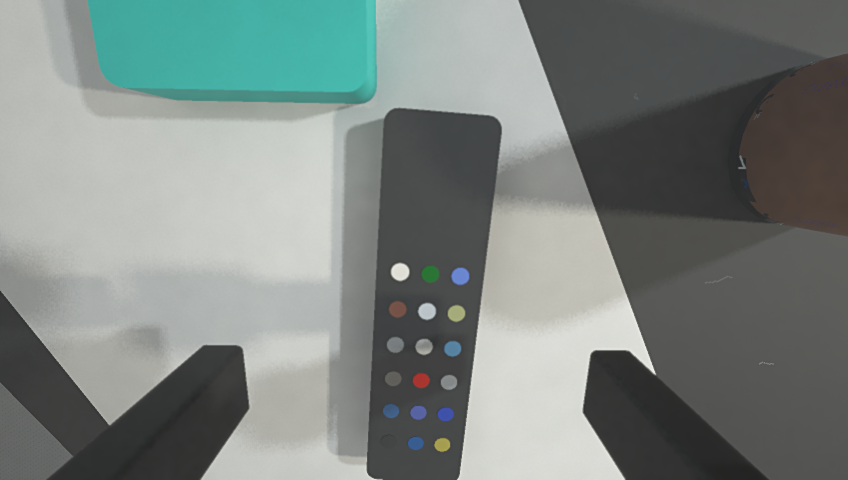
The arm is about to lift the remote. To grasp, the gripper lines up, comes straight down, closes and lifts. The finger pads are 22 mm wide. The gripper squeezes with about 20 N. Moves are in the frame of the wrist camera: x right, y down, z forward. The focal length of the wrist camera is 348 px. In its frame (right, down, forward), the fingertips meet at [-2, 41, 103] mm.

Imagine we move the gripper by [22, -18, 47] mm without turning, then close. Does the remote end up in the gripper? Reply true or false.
true

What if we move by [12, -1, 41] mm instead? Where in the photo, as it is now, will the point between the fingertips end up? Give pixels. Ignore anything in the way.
[448, 335]

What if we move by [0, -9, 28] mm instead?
[418, 323]

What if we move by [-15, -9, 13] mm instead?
[372, 335]

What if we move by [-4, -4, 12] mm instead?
[406, 350]
